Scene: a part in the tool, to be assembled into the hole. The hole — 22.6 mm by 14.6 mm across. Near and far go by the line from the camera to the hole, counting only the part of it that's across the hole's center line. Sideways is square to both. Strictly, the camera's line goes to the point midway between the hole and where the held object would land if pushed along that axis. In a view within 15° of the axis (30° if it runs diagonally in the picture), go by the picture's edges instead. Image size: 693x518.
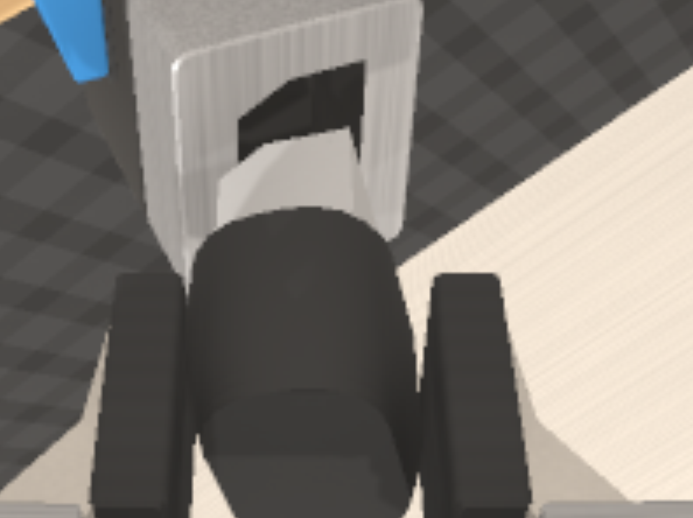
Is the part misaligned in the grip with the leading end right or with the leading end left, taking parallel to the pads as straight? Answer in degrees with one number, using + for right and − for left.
0

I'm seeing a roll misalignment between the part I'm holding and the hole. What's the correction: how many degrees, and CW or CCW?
14° CW

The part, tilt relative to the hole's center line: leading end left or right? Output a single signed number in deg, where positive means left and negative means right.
-21

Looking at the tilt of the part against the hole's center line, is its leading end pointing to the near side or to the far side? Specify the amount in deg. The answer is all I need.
Far side, 12 deg
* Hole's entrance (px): (301, 158)
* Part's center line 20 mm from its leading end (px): (307, 365)
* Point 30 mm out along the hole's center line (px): (433, 353)
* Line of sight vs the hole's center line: 47 deg
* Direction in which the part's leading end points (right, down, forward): [0.00, -0.76, 0.66]
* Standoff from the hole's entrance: 8.1 mm
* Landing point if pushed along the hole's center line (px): (274, 172)
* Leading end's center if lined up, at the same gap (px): (333, 205)
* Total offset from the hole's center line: 3.3 mm
